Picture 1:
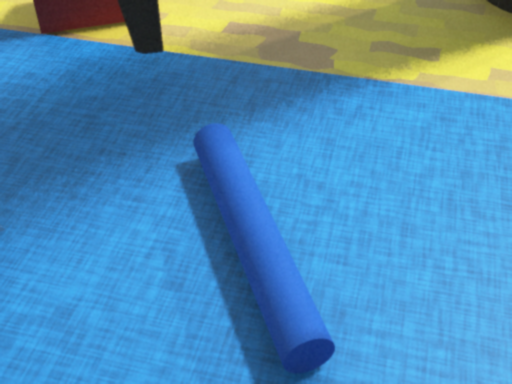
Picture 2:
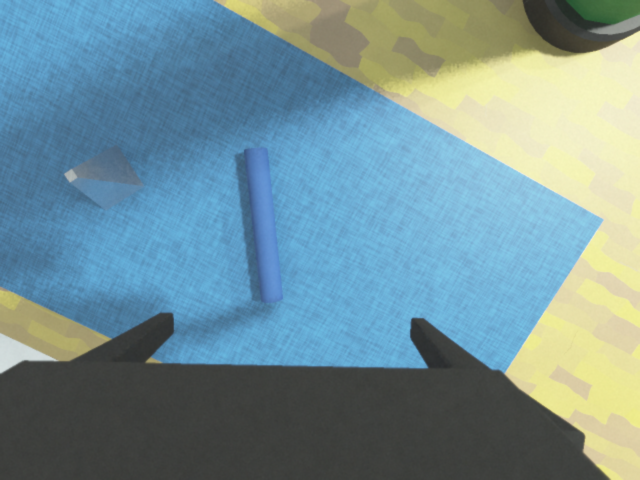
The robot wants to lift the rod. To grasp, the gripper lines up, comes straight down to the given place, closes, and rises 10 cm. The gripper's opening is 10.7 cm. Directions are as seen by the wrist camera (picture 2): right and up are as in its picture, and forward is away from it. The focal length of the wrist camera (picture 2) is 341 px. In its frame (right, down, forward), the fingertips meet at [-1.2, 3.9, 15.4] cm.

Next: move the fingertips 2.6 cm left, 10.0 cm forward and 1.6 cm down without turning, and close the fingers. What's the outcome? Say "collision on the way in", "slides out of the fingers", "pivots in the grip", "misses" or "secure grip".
misses

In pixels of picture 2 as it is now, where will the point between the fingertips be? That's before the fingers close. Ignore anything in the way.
[268, 313]

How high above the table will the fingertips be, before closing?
0.7 cm

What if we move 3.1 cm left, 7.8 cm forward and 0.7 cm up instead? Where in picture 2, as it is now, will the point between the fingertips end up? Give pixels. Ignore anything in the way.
[256, 287]

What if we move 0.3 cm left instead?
[285, 325]

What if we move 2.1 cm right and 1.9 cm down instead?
[339, 367]

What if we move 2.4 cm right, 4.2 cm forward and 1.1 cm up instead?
[340, 287]

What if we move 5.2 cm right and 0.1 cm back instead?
[407, 325]

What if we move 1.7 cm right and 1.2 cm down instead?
[329, 351]

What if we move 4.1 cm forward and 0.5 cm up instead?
[298, 298]

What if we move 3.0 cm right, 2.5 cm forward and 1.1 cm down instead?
[353, 334]
